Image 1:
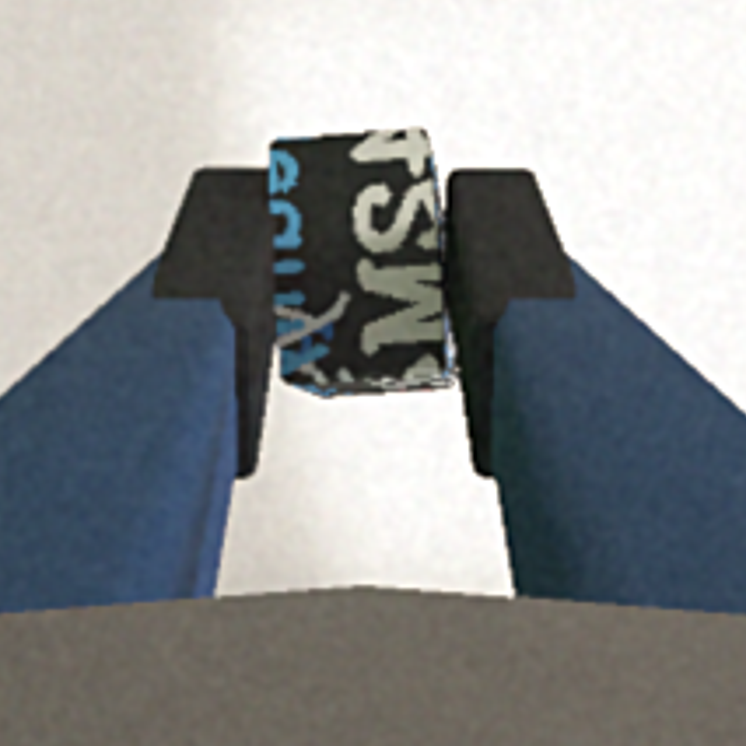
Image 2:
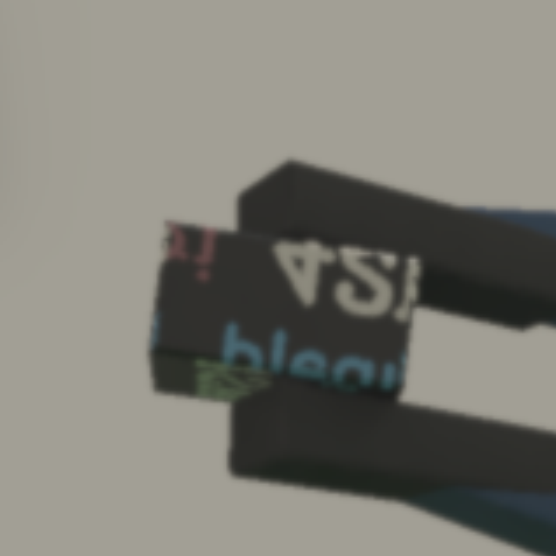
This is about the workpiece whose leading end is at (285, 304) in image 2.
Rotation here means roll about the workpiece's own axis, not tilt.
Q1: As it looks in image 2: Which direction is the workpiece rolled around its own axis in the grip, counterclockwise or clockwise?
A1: clockwise

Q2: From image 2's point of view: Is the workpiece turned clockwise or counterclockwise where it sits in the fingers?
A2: clockwise

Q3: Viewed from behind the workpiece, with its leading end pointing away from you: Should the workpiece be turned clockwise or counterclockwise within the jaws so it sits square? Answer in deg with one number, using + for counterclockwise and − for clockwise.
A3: -5

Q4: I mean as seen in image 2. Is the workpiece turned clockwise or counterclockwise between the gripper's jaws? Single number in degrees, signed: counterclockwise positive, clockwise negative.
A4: -5

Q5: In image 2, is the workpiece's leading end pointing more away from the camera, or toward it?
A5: toward
